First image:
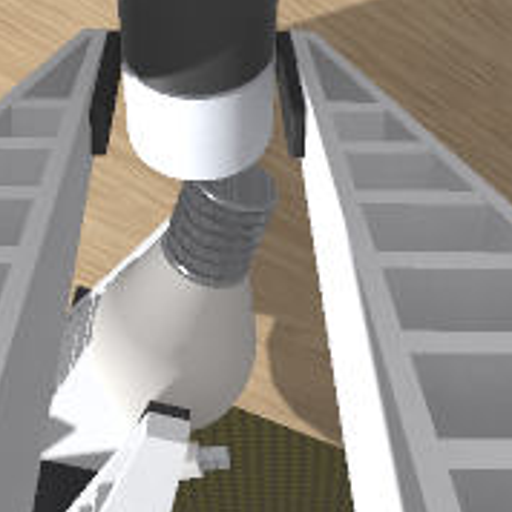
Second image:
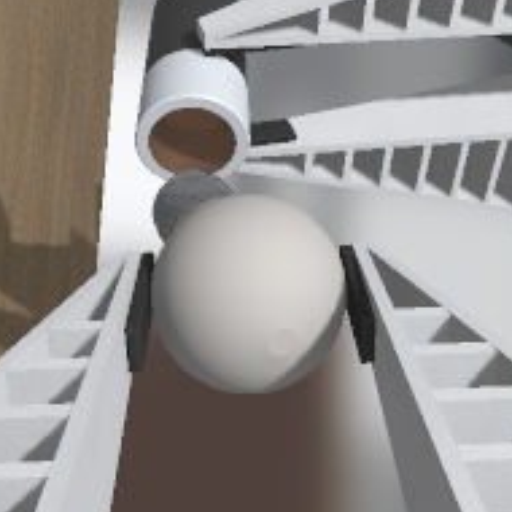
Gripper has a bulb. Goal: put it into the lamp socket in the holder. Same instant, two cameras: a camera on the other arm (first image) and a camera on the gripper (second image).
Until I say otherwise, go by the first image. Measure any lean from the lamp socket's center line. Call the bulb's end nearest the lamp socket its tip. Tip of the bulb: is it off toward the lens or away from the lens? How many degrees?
Away from the lens, 17.3°

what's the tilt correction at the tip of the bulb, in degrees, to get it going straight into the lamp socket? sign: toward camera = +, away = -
+17.3°

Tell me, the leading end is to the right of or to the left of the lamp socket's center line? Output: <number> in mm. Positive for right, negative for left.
5.0

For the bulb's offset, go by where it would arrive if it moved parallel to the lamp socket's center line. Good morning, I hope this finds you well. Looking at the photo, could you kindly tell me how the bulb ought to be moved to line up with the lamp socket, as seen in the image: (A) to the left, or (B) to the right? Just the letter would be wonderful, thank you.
A
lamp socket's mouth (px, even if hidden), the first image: (200, 124)
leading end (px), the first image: (235, 176)
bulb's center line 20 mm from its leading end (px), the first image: (193, 285)
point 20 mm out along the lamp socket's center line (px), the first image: (202, 216)
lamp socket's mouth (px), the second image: (192, 143)
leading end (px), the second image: (191, 207)
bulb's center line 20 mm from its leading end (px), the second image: (226, 259)
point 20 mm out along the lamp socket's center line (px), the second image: (188, 222)
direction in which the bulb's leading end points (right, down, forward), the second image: [-0.31, -0.29, 0.91]
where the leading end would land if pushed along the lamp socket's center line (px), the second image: (193, 166)
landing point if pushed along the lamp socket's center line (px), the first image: (236, 125)

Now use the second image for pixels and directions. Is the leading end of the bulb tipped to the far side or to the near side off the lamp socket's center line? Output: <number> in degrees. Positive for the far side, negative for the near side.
20.1

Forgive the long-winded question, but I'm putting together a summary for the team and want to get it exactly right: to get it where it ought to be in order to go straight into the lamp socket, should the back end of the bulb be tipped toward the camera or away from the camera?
Away

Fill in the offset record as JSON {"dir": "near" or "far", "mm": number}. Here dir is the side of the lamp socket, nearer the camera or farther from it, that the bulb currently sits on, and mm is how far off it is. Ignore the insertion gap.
{"dir": "far", "mm": 5.0}

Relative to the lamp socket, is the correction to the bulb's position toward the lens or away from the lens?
Toward the lens
